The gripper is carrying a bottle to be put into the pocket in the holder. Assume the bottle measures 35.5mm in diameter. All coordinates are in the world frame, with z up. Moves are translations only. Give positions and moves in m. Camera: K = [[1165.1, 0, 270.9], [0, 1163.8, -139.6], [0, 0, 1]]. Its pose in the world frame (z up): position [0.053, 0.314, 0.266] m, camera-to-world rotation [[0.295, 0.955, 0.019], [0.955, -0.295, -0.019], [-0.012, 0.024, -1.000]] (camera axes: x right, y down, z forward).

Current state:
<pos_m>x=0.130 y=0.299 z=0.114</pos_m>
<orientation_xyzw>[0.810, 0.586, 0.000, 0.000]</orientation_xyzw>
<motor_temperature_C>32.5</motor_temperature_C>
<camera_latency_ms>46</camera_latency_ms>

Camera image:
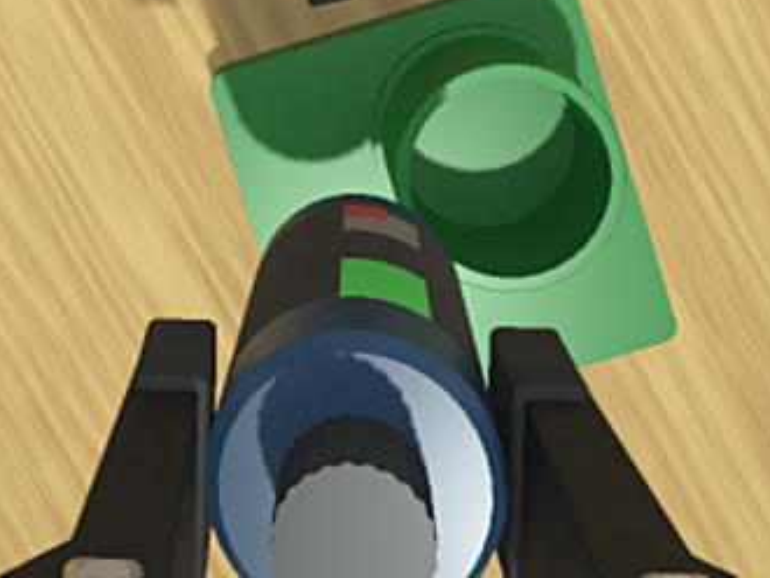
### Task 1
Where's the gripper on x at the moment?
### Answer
0.130 m
